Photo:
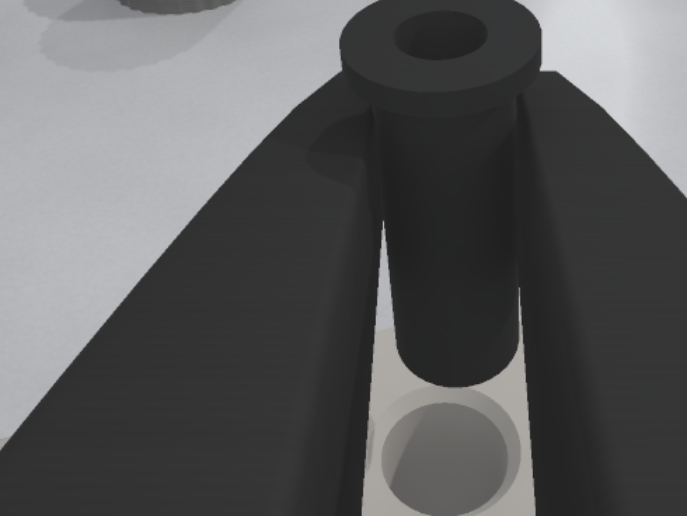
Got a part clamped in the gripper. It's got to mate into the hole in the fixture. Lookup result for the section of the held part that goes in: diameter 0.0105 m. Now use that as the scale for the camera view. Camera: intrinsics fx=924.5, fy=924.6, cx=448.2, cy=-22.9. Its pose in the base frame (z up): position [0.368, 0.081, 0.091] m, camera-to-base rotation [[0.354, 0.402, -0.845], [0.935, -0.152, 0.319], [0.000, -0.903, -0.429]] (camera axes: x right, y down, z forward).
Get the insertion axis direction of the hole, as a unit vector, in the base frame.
[0.00, 0.00, -1.00]
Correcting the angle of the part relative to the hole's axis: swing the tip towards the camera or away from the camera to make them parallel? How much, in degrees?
2 deg towards
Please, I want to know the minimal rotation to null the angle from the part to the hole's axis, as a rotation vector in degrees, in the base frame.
[-3, -1, 0]
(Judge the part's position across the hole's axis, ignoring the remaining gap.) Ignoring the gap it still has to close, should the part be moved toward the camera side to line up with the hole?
Yes
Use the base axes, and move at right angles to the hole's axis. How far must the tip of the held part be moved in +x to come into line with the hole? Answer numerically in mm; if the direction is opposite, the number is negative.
2.8
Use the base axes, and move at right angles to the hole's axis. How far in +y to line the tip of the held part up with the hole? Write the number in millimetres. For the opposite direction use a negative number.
-2.2
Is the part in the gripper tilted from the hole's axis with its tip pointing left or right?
Right
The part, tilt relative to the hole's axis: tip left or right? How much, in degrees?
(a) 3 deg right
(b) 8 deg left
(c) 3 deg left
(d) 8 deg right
a
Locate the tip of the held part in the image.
(457, 334)
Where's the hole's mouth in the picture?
(444, 447)
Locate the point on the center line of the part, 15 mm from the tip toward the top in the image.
(449, 197)
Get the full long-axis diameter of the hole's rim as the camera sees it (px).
127
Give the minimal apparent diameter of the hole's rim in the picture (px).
113
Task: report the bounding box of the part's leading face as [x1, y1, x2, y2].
[396, 288, 519, 387]
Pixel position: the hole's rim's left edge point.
(380, 447)
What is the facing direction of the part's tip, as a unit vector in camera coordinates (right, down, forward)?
[0.04, 0.89, 0.46]
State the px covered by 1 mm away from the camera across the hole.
10.3
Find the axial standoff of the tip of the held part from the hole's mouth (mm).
9.5
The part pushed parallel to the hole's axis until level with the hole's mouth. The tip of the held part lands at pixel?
(457, 413)
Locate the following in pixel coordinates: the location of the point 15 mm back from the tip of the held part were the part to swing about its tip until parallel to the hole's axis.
(458, 192)
